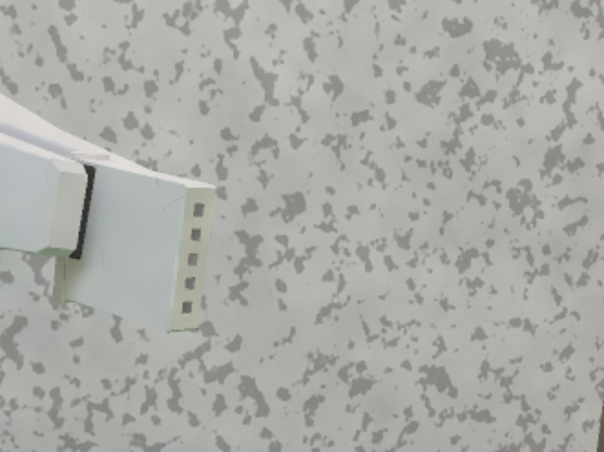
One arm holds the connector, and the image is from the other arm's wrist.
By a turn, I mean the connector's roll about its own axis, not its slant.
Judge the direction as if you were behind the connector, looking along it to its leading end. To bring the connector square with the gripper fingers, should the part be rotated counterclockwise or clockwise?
counterclockwise
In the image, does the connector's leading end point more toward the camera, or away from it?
toward
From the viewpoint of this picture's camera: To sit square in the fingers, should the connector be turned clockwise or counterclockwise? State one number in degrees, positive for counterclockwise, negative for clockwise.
-6
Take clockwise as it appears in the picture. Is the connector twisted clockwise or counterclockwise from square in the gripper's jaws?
counterclockwise
